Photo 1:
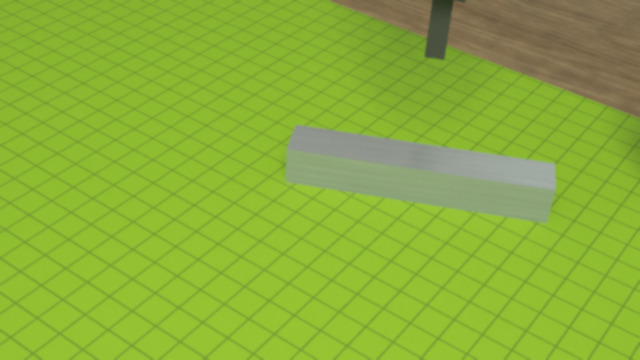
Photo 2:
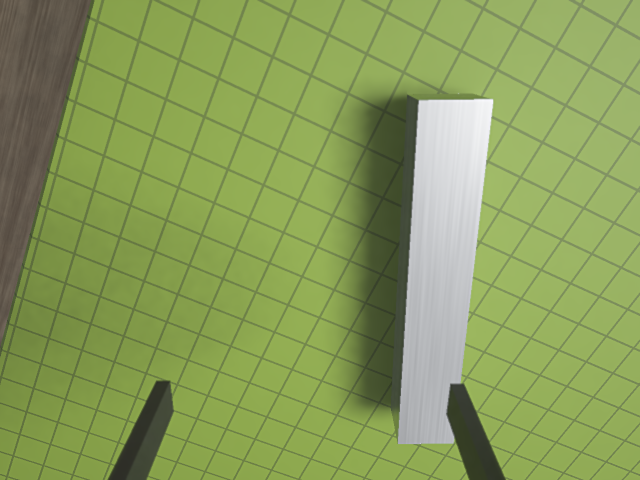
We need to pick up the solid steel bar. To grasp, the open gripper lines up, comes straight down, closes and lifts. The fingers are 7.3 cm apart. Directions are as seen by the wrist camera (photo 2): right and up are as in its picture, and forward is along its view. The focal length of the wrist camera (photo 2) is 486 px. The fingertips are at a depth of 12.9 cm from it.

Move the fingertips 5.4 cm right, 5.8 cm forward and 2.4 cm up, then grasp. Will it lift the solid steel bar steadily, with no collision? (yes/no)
yes

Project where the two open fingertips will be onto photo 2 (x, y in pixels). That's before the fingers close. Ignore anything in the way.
(358, 284) and (547, 287)

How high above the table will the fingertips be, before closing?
1.5 cm

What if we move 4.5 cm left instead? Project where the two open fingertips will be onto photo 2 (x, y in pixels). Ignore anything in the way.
(3, 394) and (279, 397)

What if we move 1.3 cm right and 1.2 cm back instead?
(211, 410) and (513, 413)
